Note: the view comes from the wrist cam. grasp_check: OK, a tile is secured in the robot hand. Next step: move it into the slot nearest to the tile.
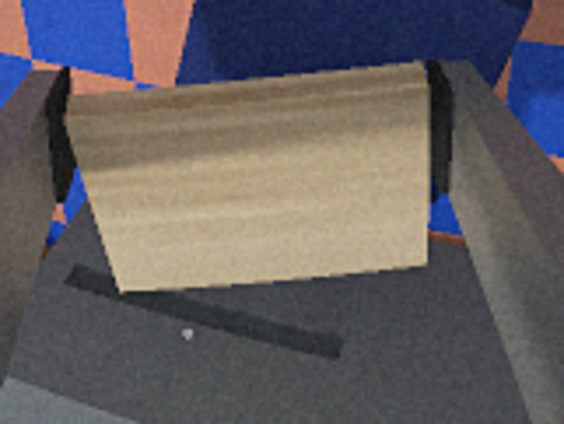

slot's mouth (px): (199,311)
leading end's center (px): (272,269)
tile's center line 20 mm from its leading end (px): (260,196)
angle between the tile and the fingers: 72°
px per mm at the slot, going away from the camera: 4.0
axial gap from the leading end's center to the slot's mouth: 13.1 mm
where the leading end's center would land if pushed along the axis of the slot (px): (272,314)

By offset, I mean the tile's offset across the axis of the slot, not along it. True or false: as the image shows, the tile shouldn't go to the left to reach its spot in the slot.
False

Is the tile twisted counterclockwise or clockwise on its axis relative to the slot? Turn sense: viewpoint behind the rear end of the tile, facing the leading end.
counterclockwise

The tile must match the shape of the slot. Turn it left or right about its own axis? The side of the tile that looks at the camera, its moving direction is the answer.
left

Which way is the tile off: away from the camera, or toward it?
toward

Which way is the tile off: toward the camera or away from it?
Toward the camera, 1.5 mm.

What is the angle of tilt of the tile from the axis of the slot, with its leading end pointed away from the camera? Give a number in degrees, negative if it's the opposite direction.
3

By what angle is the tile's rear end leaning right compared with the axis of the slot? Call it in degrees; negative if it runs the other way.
-5
